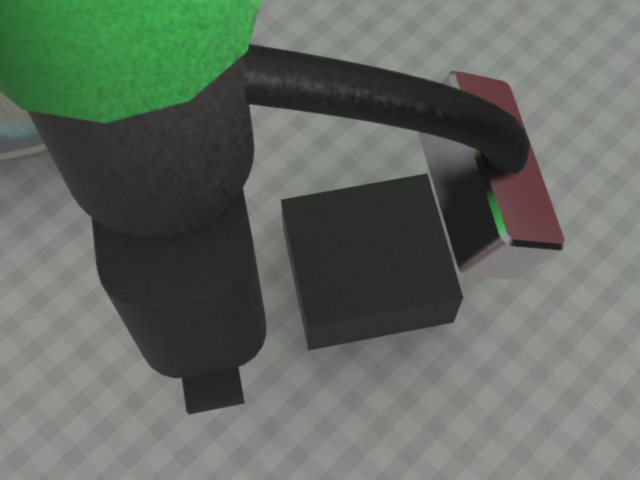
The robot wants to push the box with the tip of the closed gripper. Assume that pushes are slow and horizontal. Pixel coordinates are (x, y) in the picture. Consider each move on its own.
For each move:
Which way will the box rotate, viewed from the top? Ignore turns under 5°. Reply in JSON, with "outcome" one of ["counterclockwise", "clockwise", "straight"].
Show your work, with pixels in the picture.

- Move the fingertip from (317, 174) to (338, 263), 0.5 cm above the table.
Center of mass: (368, 261)
Looking along the push, its line passes 1.2 cm right of the center of mass.
Pushing on the right turns it counterclockwise.
Answer: {"outcome": "counterclockwise"}

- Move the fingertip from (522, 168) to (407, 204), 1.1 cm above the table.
Center of mass: (368, 261)
Looking along the push, its line passes 2.2 cm right of the center of mass.
Pushing on the right turns it counterclockwise.
Answer: {"outcome": "counterclockwise"}

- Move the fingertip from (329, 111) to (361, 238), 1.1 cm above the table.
Center of mass: (368, 261)
The line of the push goes through the center of mass.
That leaves almost no lever to turn it.
Answer: {"outcome": "straight"}

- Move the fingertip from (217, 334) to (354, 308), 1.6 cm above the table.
Center of mass: (368, 261)
Looking along the push, its line passes 2.0 cm right of the center of mass.
Pushing on the right turns it counterclockwise.
Answer: {"outcome": "counterclockwise"}

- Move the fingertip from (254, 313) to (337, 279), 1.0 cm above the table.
Center of mass: (368, 261)
Looking along the push, its line passes 0.1 cm right of the center of mass.
That leaves almost no lever to turn it.
Answer: {"outcome": "straight"}

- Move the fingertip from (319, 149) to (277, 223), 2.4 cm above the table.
Center of mass: (368, 261)
Looking along the push, its line passes 4.0 cm right of the center of mass.
Pushing on the right turns it counterclockwise.
Answer: {"outcome": "counterclockwise"}
